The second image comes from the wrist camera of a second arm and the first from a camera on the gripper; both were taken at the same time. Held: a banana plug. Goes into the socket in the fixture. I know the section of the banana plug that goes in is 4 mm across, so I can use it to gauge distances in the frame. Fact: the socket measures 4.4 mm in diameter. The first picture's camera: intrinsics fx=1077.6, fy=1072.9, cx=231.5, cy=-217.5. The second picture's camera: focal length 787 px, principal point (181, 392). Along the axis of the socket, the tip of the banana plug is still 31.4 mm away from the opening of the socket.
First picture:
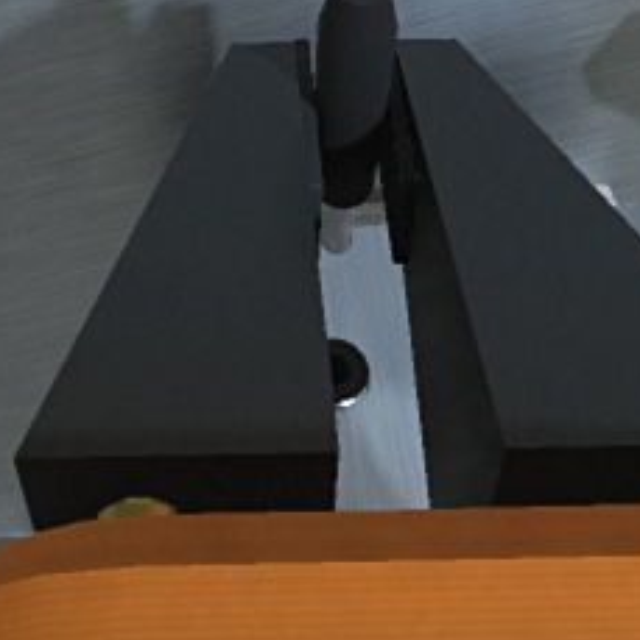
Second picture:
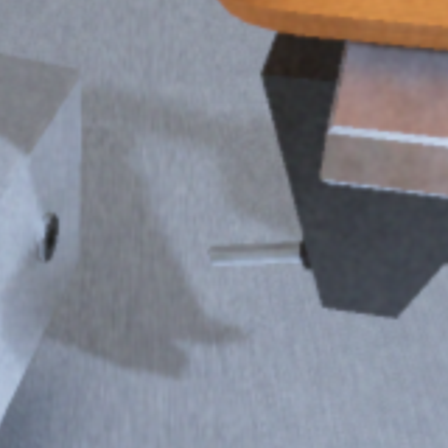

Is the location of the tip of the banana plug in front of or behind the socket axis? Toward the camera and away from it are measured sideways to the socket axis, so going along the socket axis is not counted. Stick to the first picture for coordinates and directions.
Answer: in front
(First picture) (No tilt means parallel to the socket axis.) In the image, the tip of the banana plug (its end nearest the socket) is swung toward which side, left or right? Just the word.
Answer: left
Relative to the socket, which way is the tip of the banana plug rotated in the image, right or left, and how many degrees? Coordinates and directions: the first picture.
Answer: Left, 2.0 degrees
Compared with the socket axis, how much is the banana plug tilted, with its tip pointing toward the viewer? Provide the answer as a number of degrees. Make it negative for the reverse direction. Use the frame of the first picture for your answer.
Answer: -17.7
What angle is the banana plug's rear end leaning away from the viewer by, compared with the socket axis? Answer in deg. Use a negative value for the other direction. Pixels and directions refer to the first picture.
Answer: -17.7
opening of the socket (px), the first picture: (334, 369)
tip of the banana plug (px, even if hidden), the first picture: (335, 239)
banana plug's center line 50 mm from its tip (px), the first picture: (357, 24)
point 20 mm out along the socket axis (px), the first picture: (336, 275)
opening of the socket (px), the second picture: (51, 238)
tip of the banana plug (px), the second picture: (209, 256)
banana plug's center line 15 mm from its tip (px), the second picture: (288, 252)
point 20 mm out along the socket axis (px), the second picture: (149, 260)
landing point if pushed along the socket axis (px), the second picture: (51, 221)
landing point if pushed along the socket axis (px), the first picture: (333, 395)
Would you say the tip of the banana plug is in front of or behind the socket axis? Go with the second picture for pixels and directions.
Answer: in front
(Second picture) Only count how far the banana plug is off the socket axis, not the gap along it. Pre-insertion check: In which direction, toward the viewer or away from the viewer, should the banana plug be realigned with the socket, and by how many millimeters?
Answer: Away from the viewer, 1.7 mm
